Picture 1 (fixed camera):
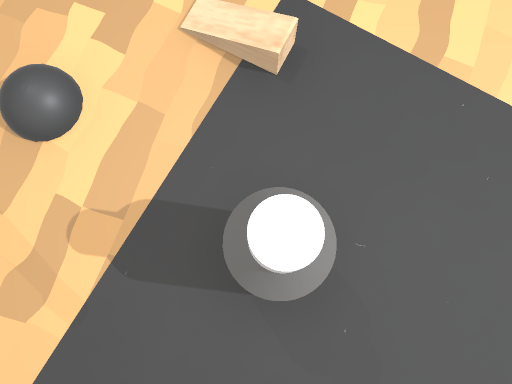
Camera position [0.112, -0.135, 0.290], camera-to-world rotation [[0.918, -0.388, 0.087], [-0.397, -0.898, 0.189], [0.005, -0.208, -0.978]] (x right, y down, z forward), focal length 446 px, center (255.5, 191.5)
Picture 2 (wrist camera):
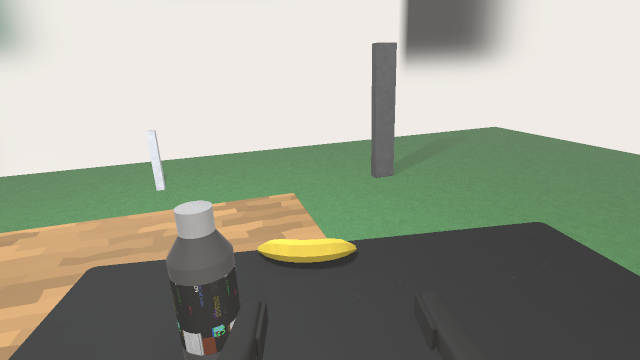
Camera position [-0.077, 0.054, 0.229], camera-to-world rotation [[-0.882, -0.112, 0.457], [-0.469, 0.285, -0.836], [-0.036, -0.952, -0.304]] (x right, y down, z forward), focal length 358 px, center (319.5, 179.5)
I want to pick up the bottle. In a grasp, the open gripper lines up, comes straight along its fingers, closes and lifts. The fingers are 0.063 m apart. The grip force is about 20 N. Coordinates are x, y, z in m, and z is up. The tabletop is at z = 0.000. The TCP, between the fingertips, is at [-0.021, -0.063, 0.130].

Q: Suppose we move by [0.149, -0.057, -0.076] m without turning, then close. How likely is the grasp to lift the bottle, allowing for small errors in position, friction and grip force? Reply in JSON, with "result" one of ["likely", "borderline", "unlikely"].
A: {"result": "likely"}

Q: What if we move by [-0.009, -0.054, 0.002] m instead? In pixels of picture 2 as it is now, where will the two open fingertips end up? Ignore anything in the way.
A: [339, 253] and [455, 247]

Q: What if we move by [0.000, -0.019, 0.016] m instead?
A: [289, 257] and [425, 250]

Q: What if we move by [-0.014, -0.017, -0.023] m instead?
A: [316, 338] and [450, 331]

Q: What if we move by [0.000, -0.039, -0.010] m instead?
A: [312, 283] and [431, 277]

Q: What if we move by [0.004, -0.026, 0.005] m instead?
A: [292, 268] and [420, 262]

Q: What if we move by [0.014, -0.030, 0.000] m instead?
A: [278, 269] and [400, 262]

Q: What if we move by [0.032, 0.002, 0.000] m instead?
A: [208, 294] and [344, 287]

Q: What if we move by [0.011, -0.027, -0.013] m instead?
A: [282, 294] and [404, 288]
